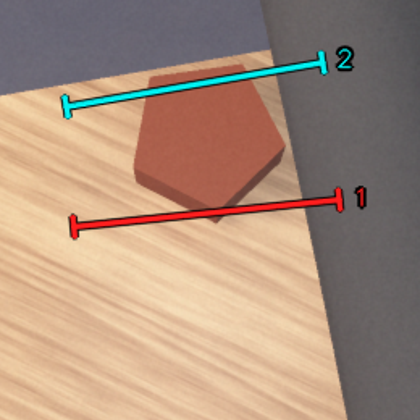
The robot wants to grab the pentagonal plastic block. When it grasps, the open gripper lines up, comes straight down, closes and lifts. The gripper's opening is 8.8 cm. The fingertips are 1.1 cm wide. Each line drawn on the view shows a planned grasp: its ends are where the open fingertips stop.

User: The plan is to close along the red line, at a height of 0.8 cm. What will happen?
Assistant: It slips out as the fingers close.
